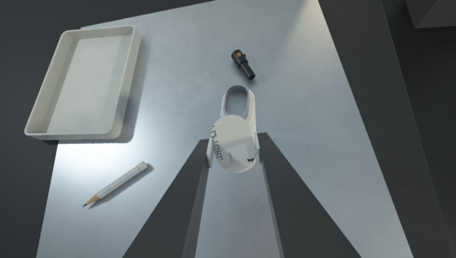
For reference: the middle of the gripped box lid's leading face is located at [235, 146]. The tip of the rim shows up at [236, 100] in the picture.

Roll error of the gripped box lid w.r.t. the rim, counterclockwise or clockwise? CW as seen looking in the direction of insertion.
counterclockwise
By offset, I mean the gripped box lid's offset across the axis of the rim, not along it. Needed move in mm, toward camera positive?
-35.5 mm
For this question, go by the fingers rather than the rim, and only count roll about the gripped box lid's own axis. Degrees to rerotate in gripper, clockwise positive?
+10°
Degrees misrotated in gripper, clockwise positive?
-10°
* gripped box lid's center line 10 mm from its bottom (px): [233, 143]
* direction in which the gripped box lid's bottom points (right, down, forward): [0.18, 0.27, 0.95]
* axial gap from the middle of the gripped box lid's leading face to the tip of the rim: 2.3 mm
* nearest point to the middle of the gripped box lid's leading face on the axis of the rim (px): [235, 98]
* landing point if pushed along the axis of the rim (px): [236, 147]
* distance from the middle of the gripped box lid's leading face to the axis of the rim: 36.4 mm
